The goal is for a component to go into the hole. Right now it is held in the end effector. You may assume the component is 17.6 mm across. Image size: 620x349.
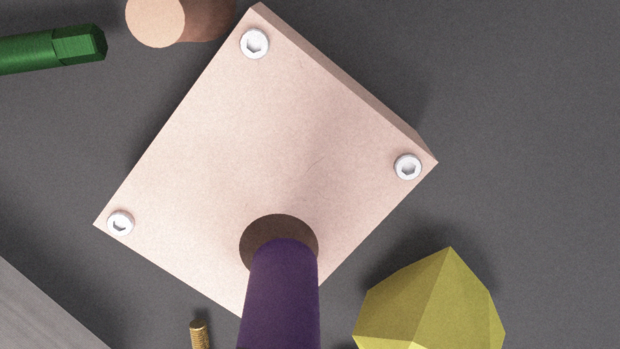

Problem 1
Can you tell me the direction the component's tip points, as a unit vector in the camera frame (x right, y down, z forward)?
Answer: [-0.01, -0.39, 0.92]

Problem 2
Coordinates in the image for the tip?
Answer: [284, 266]

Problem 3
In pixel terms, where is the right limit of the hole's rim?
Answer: [318, 252]

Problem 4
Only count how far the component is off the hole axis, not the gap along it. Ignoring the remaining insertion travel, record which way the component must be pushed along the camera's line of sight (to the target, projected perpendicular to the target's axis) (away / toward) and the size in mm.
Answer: Toward, 4 mm

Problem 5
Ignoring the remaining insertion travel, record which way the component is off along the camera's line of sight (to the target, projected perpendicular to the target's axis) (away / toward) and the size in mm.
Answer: Away, 4 mm

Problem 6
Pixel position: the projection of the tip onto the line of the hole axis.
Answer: [278, 253]

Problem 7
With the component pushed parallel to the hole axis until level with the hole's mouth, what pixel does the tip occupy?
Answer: [284, 262]

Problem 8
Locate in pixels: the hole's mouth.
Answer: [278, 249]

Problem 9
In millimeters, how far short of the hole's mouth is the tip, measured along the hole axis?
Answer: 2 mm

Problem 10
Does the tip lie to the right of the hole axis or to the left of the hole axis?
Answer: right

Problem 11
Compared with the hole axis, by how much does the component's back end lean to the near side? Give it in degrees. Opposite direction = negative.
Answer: -1
